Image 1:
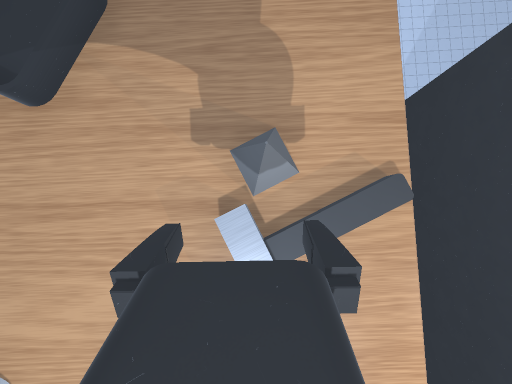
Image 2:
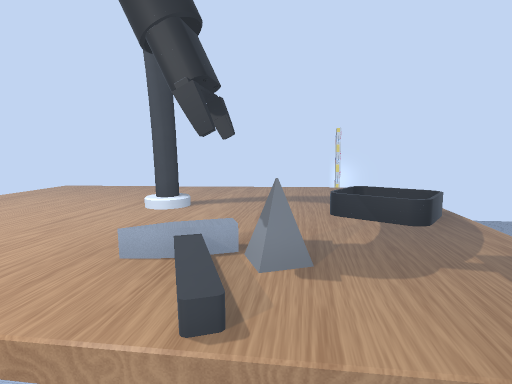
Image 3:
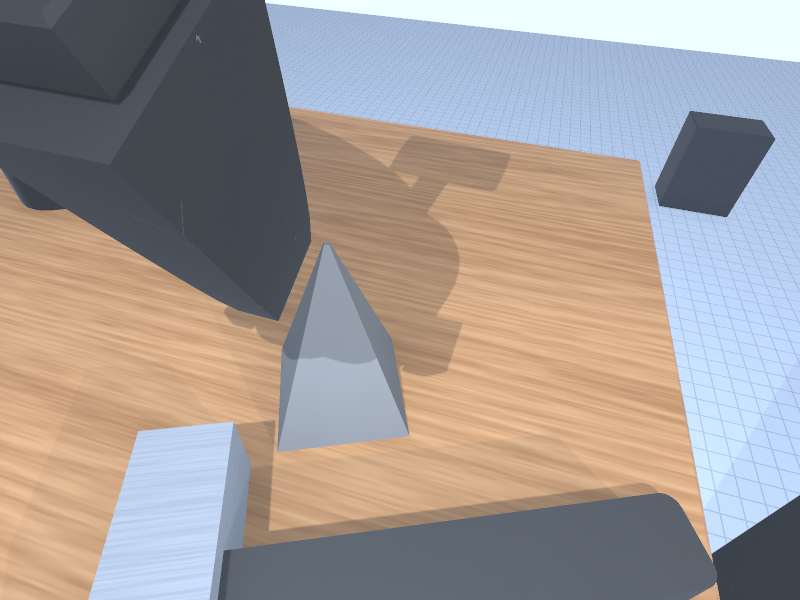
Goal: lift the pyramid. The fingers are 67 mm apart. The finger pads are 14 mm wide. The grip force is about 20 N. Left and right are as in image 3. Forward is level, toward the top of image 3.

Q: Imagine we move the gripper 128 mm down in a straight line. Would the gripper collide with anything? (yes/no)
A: yes
